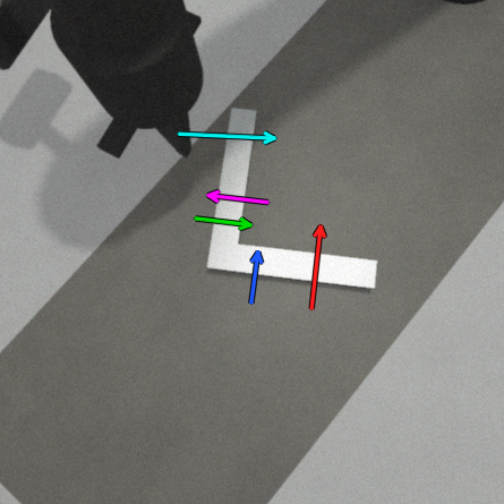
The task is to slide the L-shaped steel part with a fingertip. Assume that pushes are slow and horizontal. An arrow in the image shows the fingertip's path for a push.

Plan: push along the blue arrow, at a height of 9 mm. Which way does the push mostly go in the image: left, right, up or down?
up

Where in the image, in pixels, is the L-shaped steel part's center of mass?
[264, 223]

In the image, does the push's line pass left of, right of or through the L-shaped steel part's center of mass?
Through it

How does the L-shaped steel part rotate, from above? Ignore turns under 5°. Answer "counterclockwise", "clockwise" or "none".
none
